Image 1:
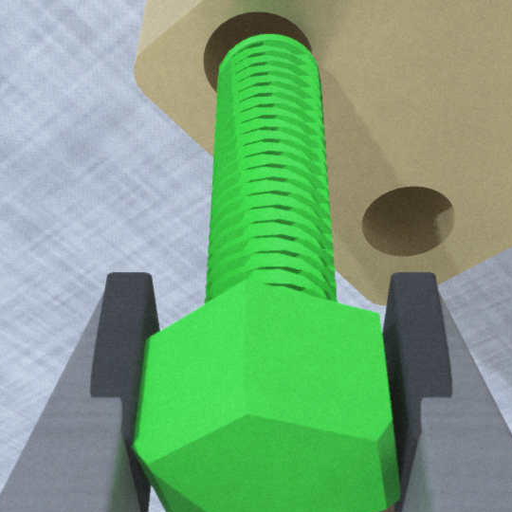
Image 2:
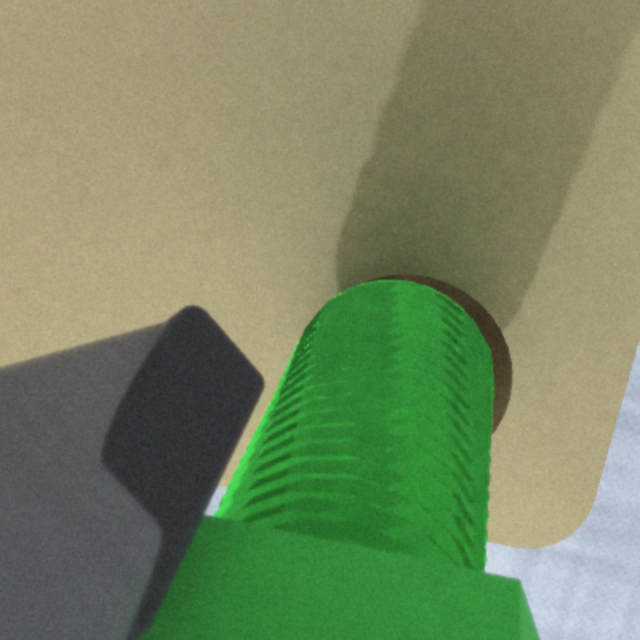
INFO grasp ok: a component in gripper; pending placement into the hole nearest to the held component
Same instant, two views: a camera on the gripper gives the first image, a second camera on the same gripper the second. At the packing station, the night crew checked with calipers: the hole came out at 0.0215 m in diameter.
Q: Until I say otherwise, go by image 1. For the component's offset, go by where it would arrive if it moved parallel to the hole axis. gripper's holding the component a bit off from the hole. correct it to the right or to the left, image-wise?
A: to the left
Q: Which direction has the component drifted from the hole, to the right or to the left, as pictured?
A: It has drifted to the right.
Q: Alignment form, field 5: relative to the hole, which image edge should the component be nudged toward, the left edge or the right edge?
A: Left edge
